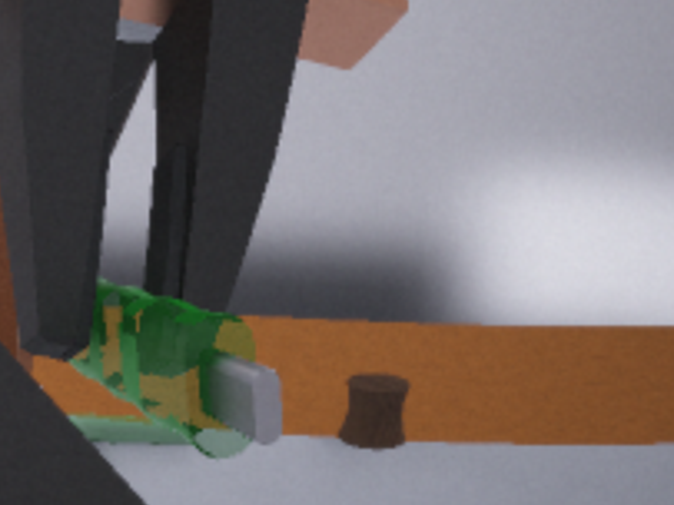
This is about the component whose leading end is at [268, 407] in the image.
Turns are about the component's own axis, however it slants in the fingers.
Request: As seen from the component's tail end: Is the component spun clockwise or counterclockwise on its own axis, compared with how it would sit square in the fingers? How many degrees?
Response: 19° clockwise
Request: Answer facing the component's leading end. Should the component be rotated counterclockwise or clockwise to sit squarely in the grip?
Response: Clockwise
